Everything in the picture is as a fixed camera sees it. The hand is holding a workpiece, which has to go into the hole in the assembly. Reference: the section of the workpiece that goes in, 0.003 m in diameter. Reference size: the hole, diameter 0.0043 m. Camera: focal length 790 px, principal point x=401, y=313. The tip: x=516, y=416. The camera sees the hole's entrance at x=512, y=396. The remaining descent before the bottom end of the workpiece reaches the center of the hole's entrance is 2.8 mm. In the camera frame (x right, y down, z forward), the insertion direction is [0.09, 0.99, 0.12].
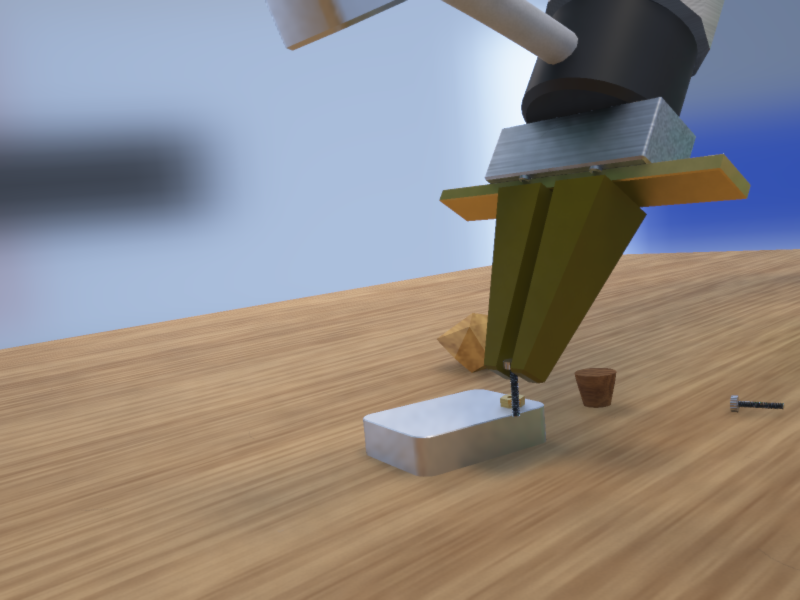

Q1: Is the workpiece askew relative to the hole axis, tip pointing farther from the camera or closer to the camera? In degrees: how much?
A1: farther, 1 degree
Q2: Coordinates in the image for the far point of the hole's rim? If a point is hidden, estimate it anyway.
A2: x=512, y=395
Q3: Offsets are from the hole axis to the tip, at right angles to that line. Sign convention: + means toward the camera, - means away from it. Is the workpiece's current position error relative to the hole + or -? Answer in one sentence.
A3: The error is +.
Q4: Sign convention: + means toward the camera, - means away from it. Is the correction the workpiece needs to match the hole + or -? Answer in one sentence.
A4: The correction is -.
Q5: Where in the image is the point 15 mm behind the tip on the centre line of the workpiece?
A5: x=513, y=376
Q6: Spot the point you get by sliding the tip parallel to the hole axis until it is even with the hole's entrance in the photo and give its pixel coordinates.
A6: x=516, y=423
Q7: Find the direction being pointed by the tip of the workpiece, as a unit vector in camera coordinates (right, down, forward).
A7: [0.08, 0.99, 0.13]
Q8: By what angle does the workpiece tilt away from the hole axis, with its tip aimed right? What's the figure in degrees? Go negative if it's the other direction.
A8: -1
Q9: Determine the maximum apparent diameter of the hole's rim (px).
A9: 10 px
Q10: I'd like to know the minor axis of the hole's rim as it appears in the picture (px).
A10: 2 px
